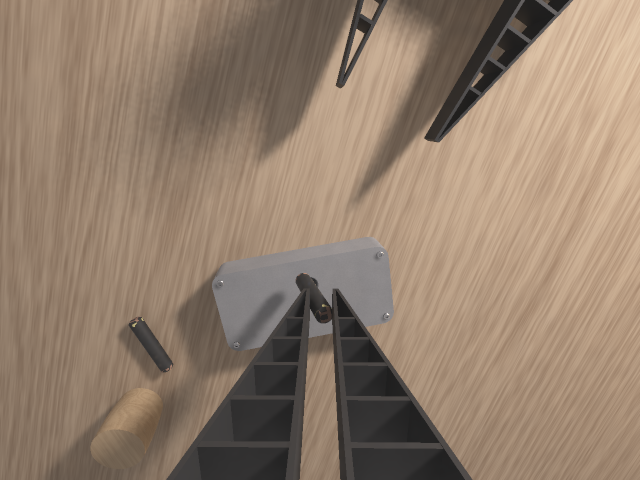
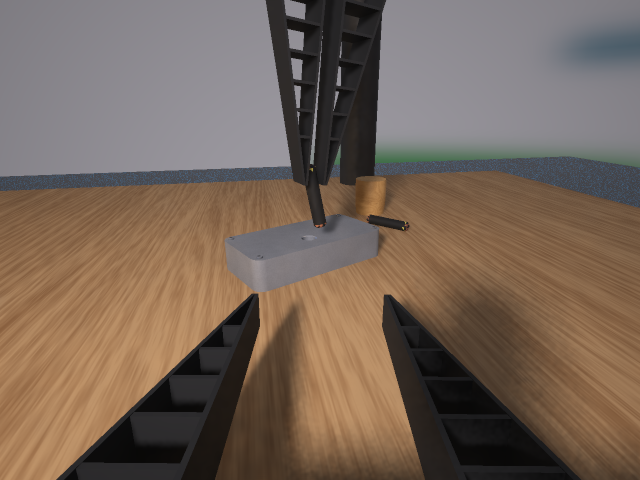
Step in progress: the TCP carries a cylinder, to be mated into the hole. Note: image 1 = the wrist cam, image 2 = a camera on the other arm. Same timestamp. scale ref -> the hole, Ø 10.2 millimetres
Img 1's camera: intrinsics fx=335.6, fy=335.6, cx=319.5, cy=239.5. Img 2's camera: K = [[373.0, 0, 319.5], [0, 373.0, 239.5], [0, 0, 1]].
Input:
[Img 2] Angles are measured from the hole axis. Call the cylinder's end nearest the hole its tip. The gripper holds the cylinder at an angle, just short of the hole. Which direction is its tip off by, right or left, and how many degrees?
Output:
Right, 11 degrees
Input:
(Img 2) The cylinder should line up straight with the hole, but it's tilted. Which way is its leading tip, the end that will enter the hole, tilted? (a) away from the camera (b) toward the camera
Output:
a
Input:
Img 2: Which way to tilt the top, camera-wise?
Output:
Away from the camera.
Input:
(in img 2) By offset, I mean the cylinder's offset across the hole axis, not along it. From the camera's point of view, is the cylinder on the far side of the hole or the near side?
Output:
The near side
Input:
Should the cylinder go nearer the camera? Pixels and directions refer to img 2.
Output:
No
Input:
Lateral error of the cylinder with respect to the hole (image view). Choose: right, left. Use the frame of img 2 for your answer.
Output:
Right
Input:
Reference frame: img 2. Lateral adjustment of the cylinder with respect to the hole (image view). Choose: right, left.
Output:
Left
